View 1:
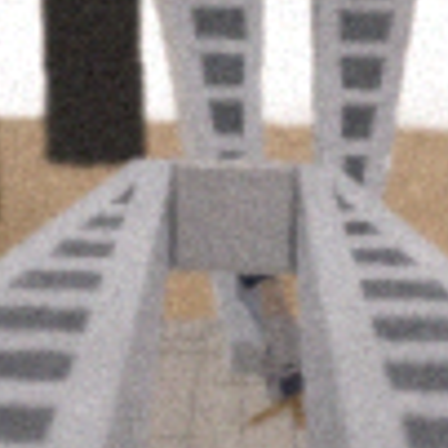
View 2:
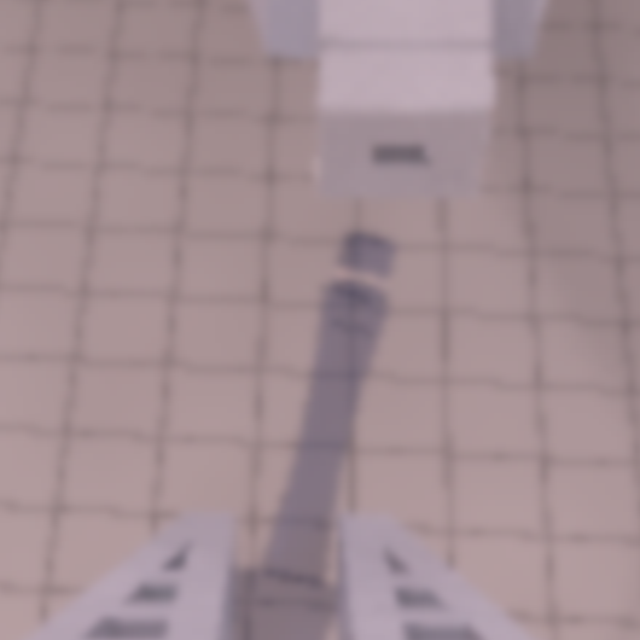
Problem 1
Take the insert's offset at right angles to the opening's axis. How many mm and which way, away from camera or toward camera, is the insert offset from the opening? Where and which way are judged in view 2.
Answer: 7 mm away from the camera.
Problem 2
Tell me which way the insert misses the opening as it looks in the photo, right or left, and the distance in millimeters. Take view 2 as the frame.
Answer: Left, 3 millimeters
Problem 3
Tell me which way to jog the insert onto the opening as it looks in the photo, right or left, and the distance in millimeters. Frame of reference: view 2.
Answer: Right, 3 millimeters
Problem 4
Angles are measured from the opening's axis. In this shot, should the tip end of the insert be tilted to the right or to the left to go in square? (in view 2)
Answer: It should be tilted to the left.
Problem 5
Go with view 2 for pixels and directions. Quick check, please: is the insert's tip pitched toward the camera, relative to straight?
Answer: Yes
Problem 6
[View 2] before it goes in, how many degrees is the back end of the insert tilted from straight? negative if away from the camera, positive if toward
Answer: -27°
